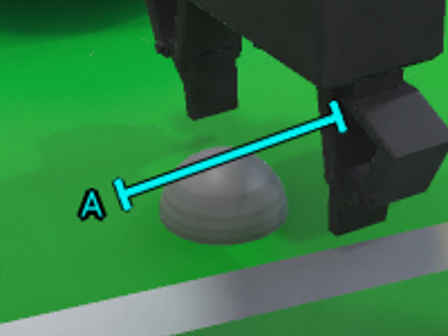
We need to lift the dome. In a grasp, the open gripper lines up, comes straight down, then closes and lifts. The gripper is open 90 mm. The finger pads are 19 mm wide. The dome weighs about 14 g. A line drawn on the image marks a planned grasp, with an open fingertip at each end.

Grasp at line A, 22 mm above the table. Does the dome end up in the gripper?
No
